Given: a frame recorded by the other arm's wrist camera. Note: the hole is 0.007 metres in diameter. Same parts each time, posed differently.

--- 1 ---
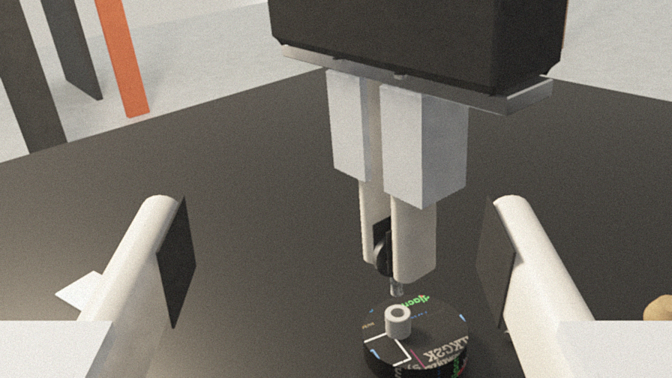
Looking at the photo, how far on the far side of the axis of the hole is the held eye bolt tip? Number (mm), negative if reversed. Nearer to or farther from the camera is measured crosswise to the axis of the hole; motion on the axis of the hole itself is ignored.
0.0
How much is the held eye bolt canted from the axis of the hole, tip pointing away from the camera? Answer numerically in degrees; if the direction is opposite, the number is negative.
0
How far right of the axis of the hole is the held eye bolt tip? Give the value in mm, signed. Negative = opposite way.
0.0

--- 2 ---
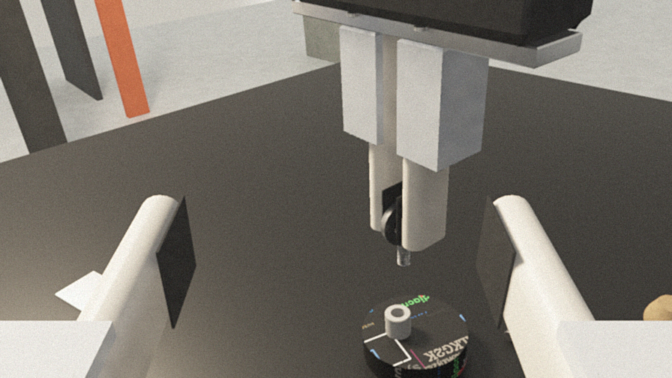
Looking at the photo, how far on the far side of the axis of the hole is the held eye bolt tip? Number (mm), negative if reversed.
2.0
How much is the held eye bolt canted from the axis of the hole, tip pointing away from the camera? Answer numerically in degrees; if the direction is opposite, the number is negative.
1
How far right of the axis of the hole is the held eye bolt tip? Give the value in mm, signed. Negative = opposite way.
3.5

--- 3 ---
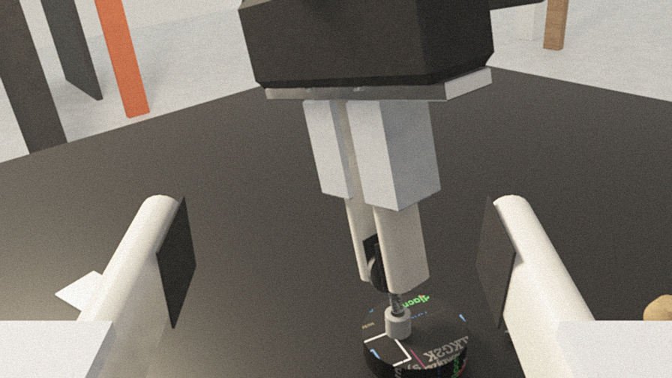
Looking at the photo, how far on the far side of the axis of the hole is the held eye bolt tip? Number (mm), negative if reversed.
0.2
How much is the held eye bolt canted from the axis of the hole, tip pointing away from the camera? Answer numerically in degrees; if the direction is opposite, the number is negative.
-9
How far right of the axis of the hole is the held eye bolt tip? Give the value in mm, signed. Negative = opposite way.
0.1

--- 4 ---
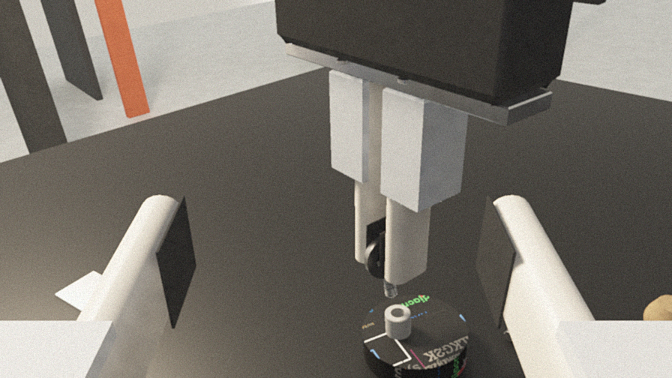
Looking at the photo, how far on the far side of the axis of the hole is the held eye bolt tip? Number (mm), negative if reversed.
2.6
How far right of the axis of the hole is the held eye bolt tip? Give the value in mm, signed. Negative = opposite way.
-2.7

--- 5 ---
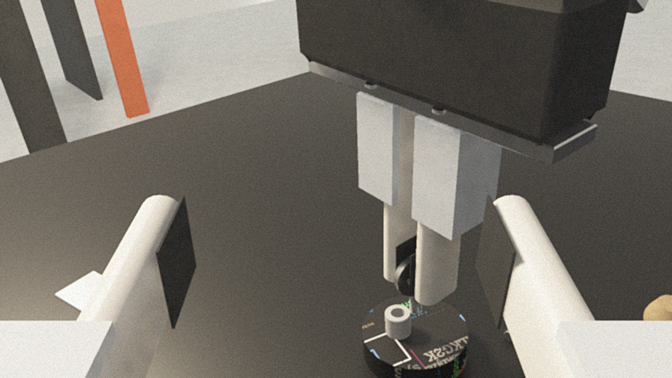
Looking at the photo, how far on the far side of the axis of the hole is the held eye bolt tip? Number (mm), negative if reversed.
-1.8
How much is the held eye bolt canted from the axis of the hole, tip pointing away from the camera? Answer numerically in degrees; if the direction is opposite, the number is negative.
3
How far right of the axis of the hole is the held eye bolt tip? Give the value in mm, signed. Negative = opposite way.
8.4

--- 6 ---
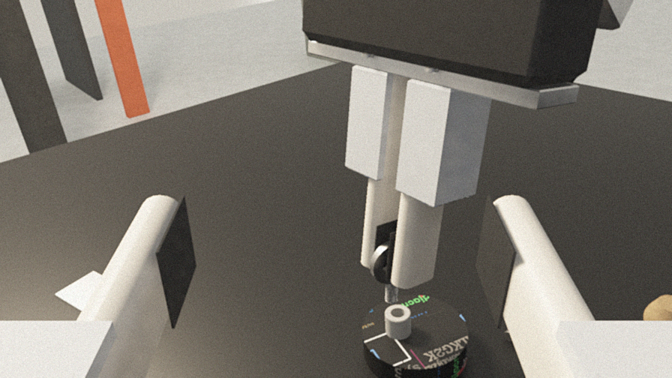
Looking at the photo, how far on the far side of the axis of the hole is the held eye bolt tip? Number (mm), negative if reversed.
-2.6
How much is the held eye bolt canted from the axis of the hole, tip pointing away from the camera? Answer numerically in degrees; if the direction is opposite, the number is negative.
1
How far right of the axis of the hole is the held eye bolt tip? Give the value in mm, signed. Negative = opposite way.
-2.8

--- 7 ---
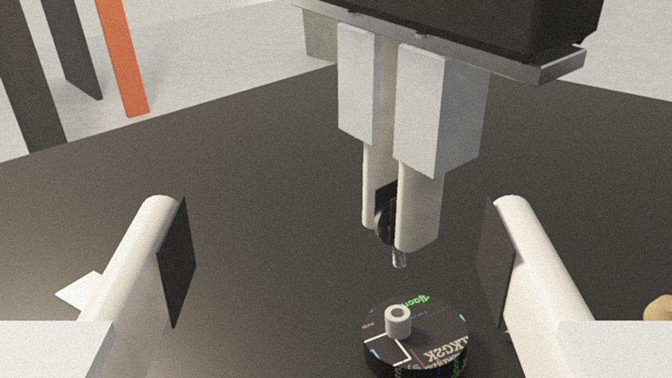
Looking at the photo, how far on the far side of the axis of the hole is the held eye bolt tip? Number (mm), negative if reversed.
-0.6
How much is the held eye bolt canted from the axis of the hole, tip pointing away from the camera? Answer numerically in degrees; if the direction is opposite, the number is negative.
-4
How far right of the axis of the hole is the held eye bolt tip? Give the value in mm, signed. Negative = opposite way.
1.6

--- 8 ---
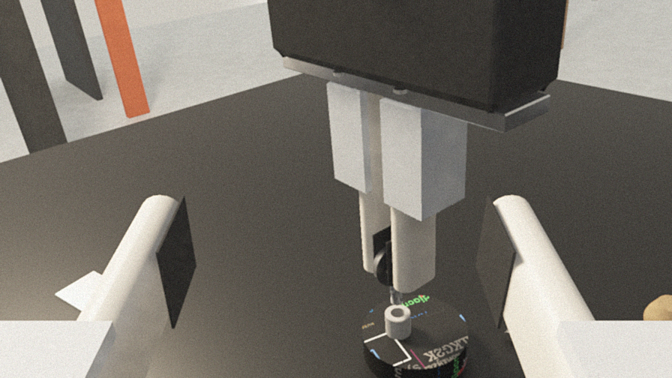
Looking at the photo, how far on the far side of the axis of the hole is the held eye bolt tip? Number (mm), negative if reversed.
0.1
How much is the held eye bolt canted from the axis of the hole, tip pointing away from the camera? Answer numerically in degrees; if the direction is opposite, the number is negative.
0
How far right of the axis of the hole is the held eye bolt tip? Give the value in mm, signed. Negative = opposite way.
-0.2
